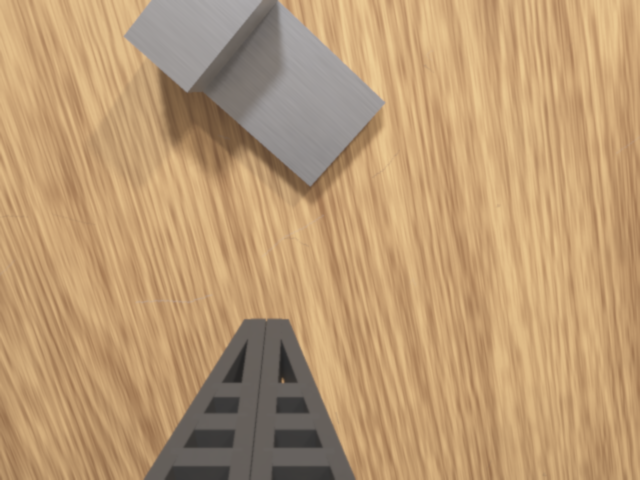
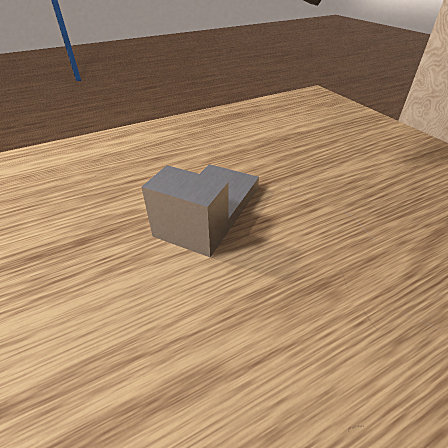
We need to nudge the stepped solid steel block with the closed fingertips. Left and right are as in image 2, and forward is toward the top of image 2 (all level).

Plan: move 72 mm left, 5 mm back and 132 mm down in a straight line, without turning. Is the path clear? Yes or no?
No
